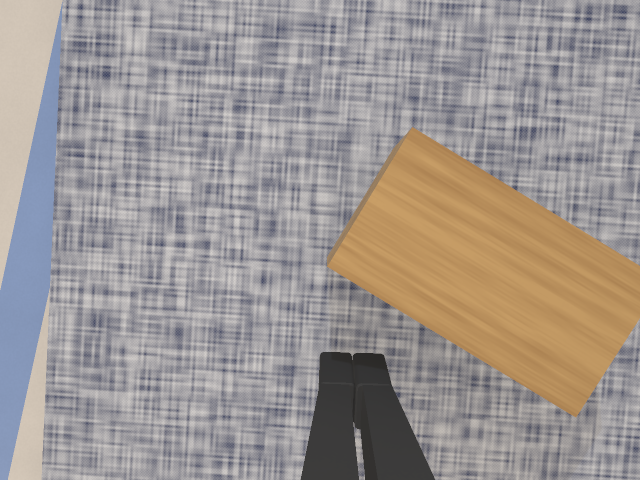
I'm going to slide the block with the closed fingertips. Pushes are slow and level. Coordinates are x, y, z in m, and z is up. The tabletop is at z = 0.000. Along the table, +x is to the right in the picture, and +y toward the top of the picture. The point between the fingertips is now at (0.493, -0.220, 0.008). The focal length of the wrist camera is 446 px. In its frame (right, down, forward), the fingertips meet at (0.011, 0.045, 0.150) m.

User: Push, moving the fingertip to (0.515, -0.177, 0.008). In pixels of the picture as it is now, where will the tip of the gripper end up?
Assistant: (419, 242)

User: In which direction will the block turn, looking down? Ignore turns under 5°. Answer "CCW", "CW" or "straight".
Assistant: CW
